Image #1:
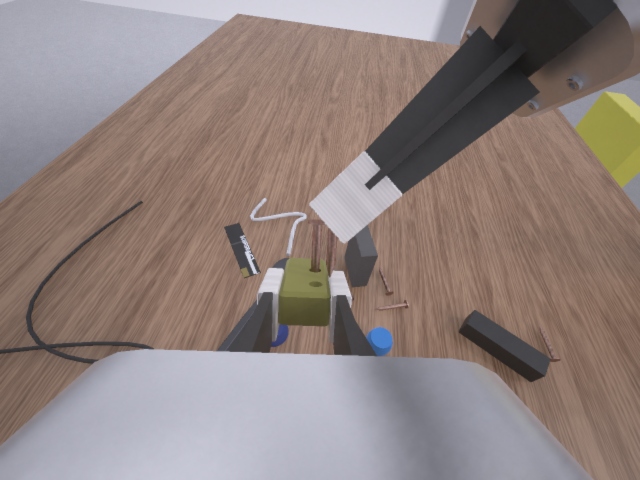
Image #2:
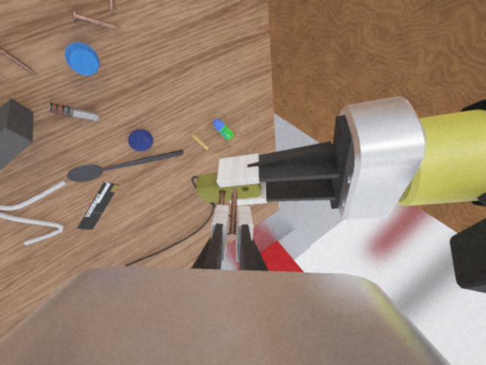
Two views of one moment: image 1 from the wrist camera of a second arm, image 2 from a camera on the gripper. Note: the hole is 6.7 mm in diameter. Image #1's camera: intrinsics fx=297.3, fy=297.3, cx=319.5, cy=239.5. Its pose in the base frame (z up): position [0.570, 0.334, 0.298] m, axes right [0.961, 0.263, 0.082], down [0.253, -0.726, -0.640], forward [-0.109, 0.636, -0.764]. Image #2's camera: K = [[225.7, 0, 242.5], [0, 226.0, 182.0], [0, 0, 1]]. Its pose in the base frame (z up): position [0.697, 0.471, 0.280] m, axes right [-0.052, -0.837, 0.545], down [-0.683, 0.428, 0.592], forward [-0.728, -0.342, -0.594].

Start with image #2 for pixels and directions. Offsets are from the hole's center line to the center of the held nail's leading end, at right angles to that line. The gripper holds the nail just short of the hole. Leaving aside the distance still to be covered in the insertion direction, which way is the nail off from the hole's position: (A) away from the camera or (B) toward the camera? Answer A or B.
B

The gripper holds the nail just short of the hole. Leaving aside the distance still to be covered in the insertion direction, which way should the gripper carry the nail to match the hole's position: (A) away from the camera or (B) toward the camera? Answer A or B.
A
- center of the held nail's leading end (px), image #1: (329, 277)
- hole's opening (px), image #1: (315, 284)
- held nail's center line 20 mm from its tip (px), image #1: (332, 238)
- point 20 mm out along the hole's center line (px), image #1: (317, 244)
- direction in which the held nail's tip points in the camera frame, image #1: [-0.06, 0.97, 0.24]
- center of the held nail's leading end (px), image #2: (234, 186)
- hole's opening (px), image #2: (244, 189)
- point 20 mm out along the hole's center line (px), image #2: (244, 211)
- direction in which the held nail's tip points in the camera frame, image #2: [0.02, -0.83, 0.56]
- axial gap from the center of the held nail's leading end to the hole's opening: 1.4 mm
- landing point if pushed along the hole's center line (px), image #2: (235, 185)
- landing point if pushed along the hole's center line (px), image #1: (329, 279)

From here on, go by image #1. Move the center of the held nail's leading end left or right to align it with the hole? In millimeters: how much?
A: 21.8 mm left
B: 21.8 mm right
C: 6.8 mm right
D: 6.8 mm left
D

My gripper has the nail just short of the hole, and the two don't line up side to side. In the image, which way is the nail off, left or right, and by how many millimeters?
Right, 6.8 mm
